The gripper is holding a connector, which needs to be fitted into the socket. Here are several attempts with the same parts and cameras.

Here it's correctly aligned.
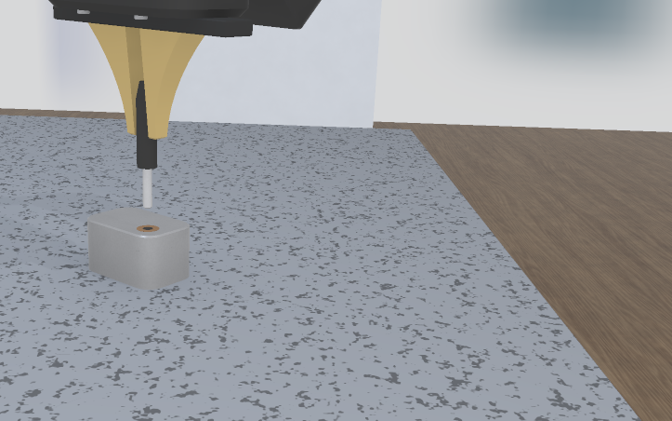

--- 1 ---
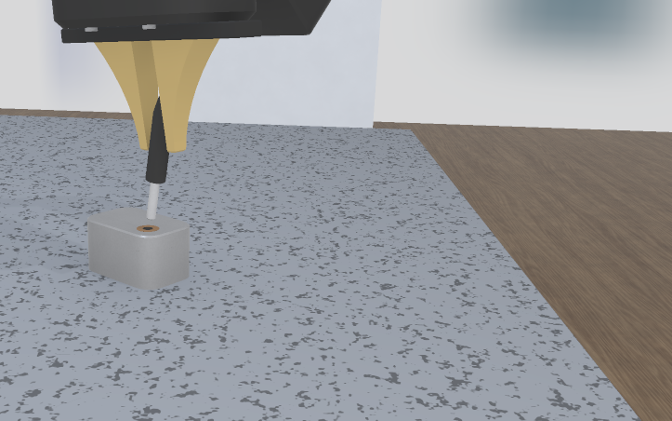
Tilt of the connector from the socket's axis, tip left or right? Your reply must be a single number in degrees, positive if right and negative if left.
-7
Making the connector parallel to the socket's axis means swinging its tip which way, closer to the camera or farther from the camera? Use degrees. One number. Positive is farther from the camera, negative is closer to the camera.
-7
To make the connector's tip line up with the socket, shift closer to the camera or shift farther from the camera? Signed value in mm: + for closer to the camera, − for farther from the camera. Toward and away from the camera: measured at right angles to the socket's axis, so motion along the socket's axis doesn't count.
-2.4
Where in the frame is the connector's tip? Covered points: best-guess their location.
(150,218)

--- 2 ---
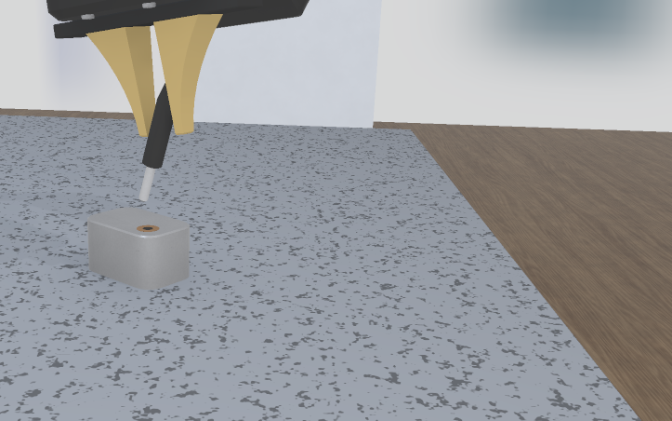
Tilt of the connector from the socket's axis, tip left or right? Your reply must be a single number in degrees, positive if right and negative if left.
-13
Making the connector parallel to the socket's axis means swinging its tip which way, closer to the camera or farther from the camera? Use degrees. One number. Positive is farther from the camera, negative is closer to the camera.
-14
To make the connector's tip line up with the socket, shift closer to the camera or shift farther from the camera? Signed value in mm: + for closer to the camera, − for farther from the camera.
1.9
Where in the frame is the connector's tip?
(143,199)

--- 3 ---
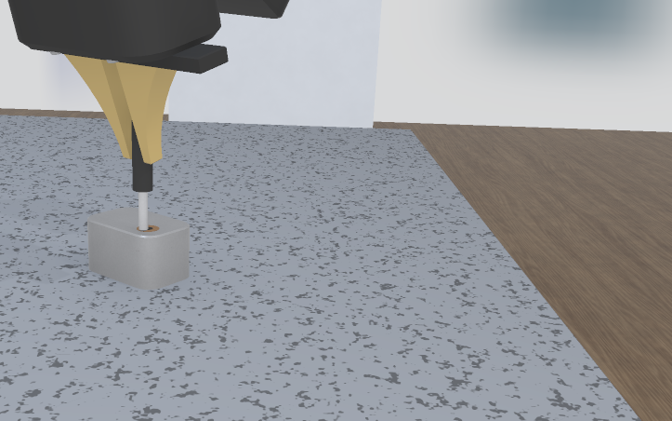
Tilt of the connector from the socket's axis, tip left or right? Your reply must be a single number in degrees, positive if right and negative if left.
0
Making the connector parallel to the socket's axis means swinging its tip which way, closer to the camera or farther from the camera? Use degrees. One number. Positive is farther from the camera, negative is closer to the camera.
0
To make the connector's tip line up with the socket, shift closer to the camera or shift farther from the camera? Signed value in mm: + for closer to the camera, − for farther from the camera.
-2.9
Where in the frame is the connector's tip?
(143,230)
